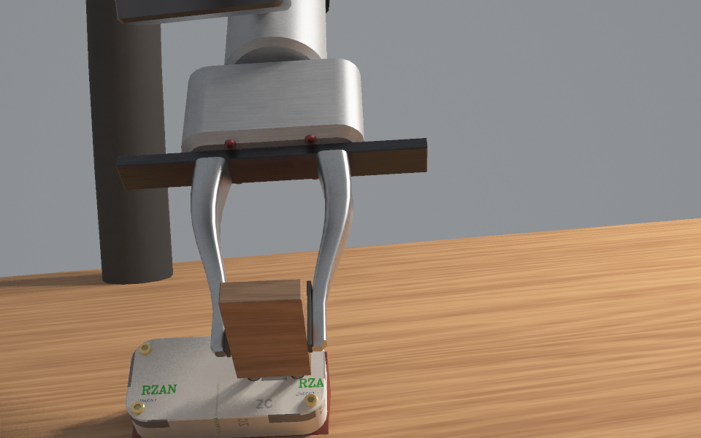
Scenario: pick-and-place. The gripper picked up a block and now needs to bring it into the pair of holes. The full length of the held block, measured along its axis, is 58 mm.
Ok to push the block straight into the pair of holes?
Yes. It's lined up and straight, so slide it straight in.
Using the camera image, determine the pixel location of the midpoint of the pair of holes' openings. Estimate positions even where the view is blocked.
(276, 374)
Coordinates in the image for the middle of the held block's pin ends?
(275, 374)
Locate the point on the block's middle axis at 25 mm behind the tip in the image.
(269, 341)
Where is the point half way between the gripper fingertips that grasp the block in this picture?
(268, 351)
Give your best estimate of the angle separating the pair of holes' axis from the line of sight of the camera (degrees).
30
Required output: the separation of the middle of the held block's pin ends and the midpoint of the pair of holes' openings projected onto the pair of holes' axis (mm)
0.2
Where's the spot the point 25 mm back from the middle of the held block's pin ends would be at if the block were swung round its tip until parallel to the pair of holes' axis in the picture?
(269, 341)
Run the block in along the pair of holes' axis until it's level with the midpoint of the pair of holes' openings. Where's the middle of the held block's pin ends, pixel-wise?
(276, 374)
